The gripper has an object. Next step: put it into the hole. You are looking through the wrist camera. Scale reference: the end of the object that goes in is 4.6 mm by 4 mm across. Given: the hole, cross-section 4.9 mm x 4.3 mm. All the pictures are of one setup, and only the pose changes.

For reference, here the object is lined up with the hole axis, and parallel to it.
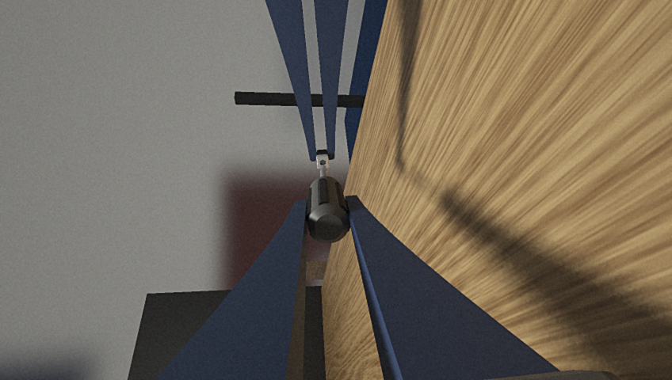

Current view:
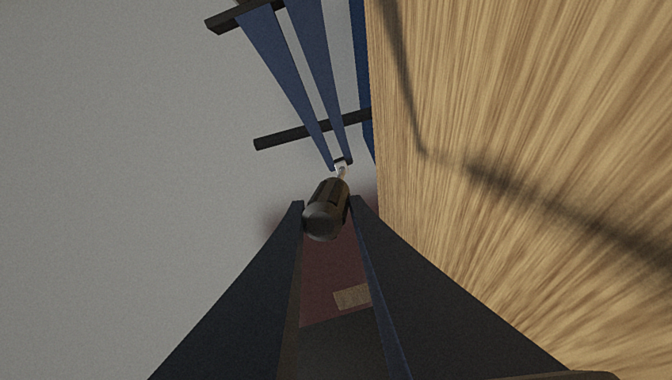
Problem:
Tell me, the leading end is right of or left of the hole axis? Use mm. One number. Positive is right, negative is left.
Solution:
0
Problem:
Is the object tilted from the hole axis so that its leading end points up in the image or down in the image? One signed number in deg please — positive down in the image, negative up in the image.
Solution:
-2.4
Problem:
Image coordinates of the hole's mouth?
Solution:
(342, 169)
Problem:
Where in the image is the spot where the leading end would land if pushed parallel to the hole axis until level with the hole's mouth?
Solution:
(342, 168)
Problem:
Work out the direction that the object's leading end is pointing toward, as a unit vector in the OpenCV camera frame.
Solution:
[0.11, -0.27, 0.96]

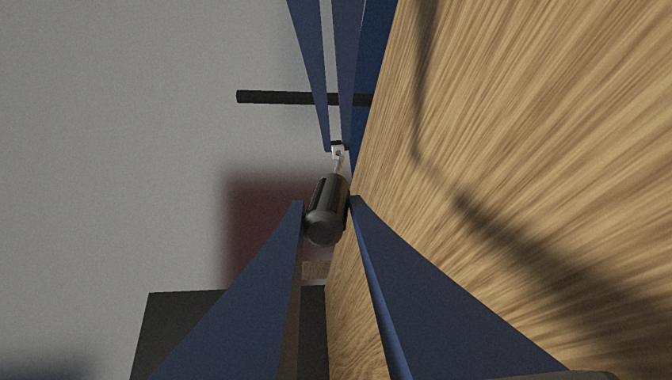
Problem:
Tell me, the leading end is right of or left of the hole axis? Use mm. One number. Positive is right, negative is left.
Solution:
1
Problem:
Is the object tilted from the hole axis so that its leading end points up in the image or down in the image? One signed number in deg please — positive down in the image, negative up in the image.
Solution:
-5.8
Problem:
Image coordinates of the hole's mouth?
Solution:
(338, 153)
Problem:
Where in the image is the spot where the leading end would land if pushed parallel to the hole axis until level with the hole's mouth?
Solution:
(340, 154)
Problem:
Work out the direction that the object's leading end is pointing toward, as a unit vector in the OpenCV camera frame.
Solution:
[0.10, -0.40, 0.91]

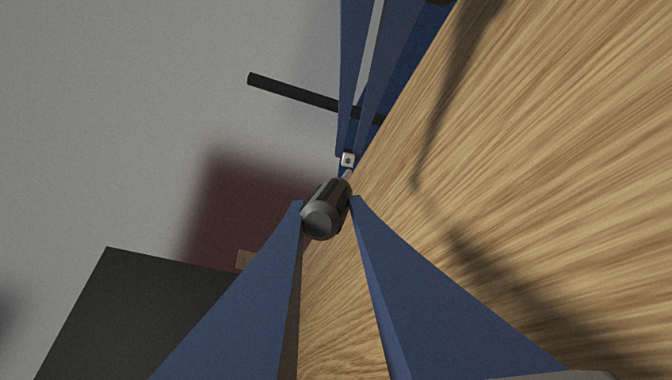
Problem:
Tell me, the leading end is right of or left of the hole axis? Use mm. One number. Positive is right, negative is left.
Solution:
-1
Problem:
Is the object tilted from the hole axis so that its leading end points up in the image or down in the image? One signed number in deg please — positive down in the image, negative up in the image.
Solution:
1.7
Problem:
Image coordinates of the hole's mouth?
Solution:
(348, 160)
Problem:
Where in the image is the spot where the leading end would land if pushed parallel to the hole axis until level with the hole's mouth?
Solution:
(347, 165)
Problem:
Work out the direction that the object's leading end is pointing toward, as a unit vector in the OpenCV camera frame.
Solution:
[0.16, -0.27, 0.95]

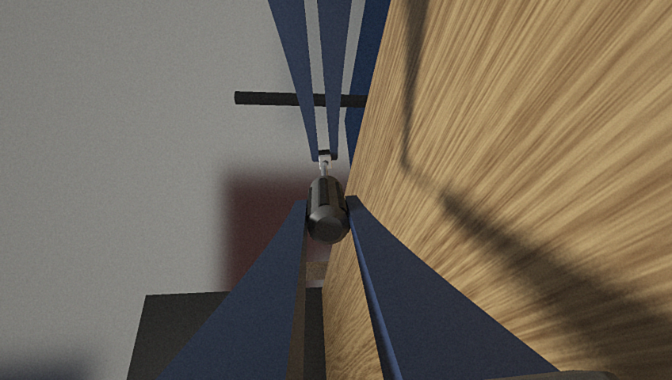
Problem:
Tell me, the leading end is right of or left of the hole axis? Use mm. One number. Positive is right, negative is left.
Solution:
-1
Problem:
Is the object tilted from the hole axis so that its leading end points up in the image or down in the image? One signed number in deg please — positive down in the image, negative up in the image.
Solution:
-1.6
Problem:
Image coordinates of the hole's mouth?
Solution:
(325, 163)
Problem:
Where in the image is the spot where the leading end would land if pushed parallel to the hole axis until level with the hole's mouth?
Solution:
(323, 163)
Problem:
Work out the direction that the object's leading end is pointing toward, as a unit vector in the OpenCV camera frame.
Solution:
[-0.05, -0.33, 0.94]

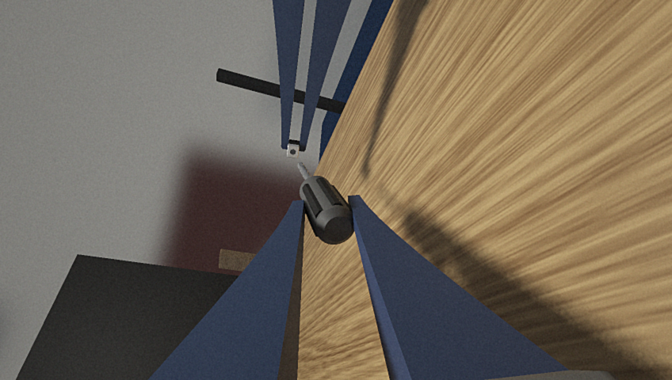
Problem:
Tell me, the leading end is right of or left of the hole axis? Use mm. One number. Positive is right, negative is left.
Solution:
6
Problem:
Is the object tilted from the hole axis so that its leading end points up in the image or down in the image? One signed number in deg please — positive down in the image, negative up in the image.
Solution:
-1.7
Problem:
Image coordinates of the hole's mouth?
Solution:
(292, 151)
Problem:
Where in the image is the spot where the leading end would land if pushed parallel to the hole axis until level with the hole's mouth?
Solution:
(300, 156)
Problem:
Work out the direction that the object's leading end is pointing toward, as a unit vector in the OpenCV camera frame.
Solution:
[-0.25, -0.33, 0.91]
